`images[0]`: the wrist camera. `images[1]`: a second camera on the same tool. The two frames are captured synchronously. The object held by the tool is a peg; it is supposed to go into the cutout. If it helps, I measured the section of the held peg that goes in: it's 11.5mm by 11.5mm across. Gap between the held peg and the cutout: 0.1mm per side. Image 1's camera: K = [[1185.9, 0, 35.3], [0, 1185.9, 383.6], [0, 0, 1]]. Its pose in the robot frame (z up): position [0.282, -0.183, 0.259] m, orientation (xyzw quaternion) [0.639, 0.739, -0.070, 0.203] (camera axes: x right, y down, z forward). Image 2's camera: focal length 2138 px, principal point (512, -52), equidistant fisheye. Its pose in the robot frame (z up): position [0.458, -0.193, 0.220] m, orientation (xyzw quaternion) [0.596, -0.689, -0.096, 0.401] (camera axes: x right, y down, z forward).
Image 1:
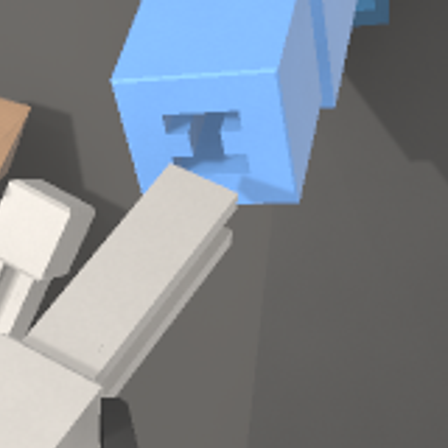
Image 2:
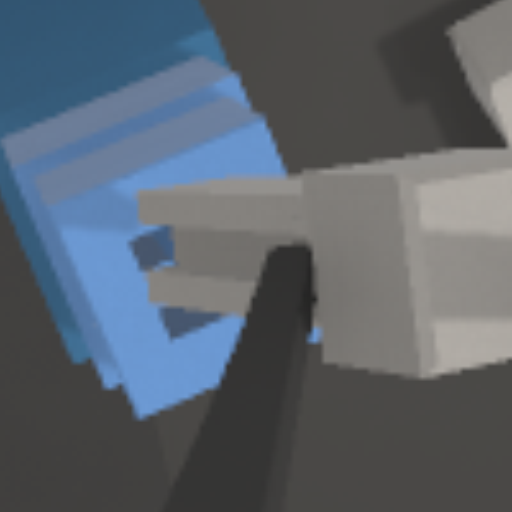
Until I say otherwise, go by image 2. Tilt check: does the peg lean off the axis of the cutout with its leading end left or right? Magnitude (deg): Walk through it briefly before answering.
Leading end at (193, 239)
50 mm back along its center line: (450, 257)
If it were straight, that would be at (273, 331)
The difference has a component of 184.5 px right
At about 12.15 px/mm, that's 184.5 / 12.15 = 15.2 mm
Its tail end leans asin(15.2 / 50) = 18° that way, so its leading end points left
Answer: 18° left
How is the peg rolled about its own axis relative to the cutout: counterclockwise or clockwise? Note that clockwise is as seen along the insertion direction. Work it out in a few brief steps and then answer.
Across its leading end, its midline runs from (186, 183) to (200, 294)
Matched to the cutout, that would run from (172, 188) to (214, 289)
So it's rolled about 17° clockwise
Answer: clockwise
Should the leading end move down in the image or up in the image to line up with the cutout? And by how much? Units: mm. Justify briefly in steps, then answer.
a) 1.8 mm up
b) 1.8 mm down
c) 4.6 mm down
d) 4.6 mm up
Leading end at (193, 239), cutout at (200, 269)
Gap along the axis ≈ 8.3 mm
Pushed straight in, it lands at (183, 227)
Its miss has a component of 42.3 px up in the image
Scale that way ≈ 9.28 px/mm
Offset = 42.3 / 9.28 = 4.6 mm
Answer: c
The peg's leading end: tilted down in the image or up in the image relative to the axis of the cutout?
down
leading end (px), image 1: (200, 204)
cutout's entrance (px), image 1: (206, 144)
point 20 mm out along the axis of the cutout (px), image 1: (179, 233)
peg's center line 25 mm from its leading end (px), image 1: (112, 315)
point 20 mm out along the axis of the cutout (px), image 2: (226, 302)
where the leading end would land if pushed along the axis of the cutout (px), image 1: (211, 169)
